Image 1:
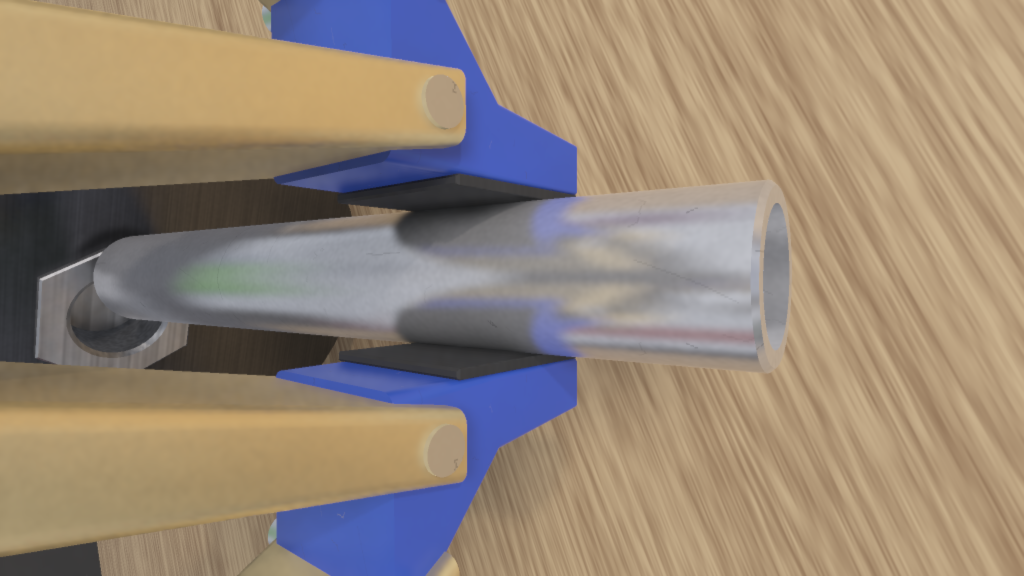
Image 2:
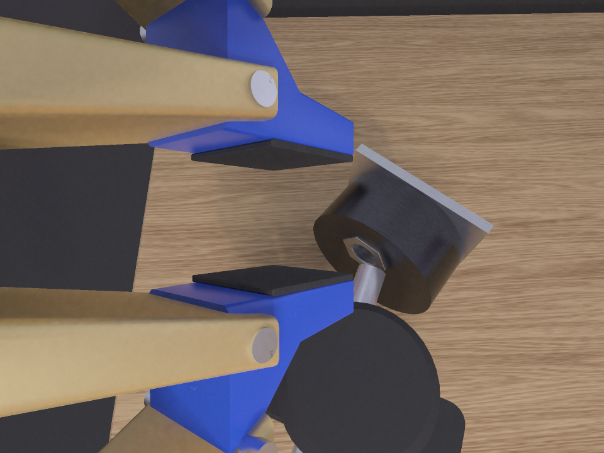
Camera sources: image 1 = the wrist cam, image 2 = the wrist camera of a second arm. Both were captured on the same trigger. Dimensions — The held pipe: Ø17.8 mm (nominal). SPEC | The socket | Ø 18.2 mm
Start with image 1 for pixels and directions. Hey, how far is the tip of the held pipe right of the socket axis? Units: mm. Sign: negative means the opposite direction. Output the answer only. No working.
4.9

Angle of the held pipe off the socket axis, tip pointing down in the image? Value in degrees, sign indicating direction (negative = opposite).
14

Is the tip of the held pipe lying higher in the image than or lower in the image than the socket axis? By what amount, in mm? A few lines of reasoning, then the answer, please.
Tip at [140, 277], socket at [121, 315]
Gap along the axis ≈ 4.6 mm
Pushed straight in, it lands at [133, 271]
Its miss has a component of 39.0 px up in the image
Scale that way ≈ 4.24 px/mm
Offset = 39.0 / 4.24 = 9.2 mm
So: higher, 9.2 mm

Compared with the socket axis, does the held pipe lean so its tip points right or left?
left
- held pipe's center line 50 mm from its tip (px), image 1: [282, 277]
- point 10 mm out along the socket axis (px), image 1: [136, 332]
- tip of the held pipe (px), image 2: [372, 270]
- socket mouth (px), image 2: [363, 255]
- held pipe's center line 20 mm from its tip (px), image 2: [362, 299]
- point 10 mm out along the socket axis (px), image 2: [354, 265]
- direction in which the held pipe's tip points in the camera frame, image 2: [0.37, -0.86, 0.36]
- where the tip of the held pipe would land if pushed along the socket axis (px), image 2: [376, 265]
